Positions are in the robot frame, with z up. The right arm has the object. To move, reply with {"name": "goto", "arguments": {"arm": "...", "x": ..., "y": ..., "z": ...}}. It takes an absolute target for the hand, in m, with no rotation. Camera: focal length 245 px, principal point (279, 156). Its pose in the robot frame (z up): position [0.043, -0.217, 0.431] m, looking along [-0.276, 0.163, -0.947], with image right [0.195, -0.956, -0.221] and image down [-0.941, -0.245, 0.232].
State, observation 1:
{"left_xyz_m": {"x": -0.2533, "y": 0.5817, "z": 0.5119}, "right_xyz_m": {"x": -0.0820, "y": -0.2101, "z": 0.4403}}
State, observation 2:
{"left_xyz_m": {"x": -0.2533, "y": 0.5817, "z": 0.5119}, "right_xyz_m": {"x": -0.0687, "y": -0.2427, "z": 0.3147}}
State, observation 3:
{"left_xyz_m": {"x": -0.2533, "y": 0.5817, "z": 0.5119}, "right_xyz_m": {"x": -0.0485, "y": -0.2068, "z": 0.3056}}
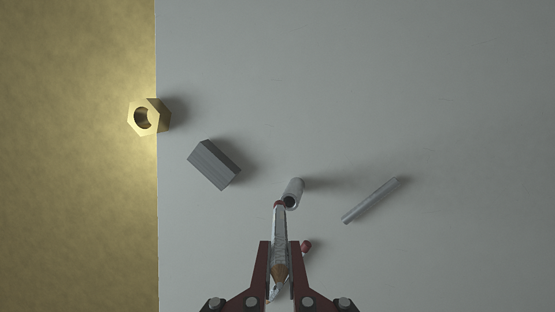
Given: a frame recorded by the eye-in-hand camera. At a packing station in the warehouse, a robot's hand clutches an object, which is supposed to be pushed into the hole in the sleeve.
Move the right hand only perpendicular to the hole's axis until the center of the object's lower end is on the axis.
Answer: {"name": "goto", "arguments": {"arm": "right", "x": -0.0475, "y": -0.2137, "z": 0.3056}}

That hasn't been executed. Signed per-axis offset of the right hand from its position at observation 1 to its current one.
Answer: {"x": 0.0335, "y": 0.0033, "z": -0.1347}
